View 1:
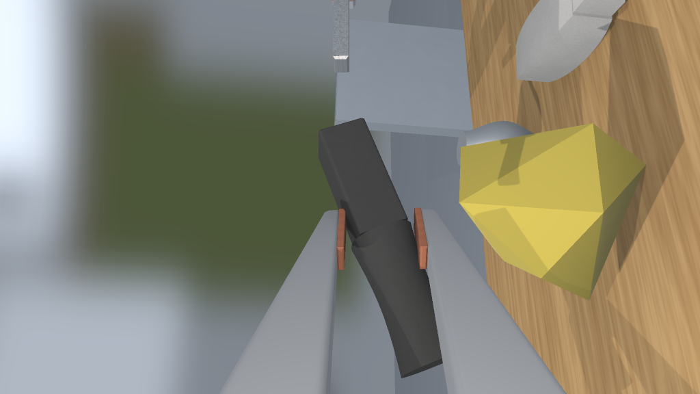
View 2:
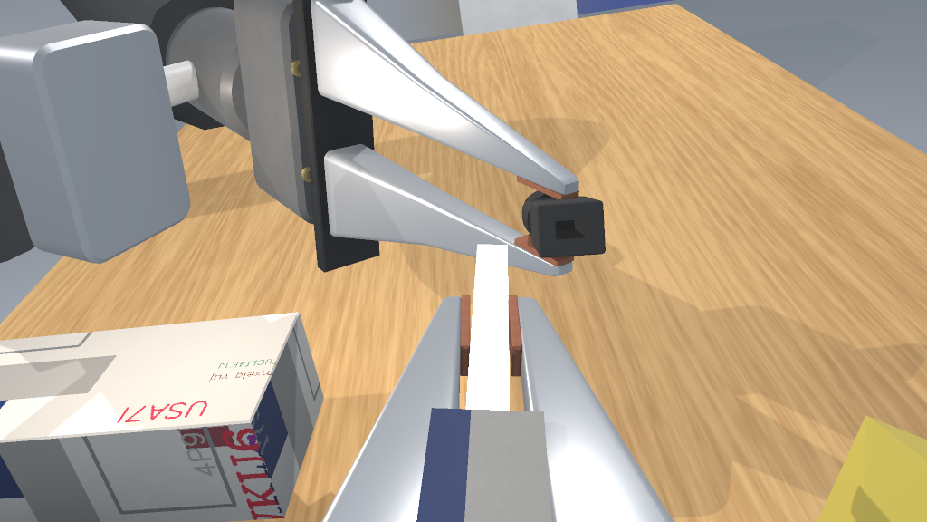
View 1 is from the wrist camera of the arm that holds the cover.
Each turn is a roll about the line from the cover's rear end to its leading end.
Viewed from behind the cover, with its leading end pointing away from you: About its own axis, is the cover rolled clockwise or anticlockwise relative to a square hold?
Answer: clockwise
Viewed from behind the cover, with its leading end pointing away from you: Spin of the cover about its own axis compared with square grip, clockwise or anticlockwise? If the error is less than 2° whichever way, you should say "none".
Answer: clockwise
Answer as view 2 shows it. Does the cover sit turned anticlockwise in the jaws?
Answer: yes
